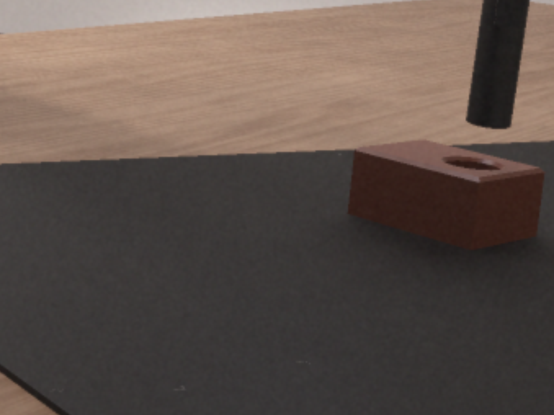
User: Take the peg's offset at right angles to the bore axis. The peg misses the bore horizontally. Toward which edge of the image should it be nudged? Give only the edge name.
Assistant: left

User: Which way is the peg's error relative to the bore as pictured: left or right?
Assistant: Right

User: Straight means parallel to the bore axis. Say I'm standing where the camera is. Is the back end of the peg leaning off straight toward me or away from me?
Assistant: Toward

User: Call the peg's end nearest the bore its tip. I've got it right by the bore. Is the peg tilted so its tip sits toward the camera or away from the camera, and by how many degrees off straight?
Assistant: Tip away from the camera, 4°

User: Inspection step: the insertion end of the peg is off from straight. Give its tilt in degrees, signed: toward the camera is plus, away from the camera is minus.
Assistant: -4°
